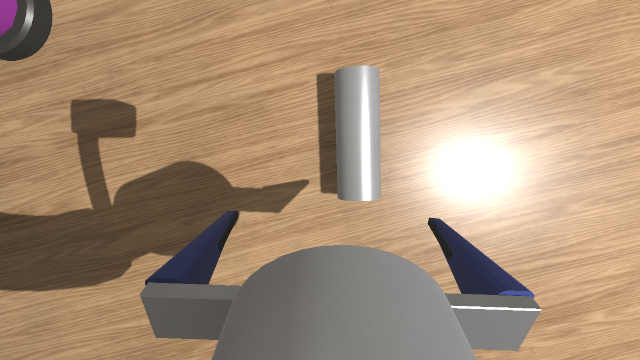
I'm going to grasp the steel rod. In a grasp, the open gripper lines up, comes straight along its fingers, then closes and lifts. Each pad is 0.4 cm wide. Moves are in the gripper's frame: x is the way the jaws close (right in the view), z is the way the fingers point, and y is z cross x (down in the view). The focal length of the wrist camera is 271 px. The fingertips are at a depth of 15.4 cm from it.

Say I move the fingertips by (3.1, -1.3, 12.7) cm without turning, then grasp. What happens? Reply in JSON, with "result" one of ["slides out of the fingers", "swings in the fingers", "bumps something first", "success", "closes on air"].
{"result": "success"}

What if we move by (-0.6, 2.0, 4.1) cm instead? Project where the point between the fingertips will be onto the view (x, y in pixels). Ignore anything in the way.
(321, 208)

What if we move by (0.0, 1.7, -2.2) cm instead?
(332, 268)
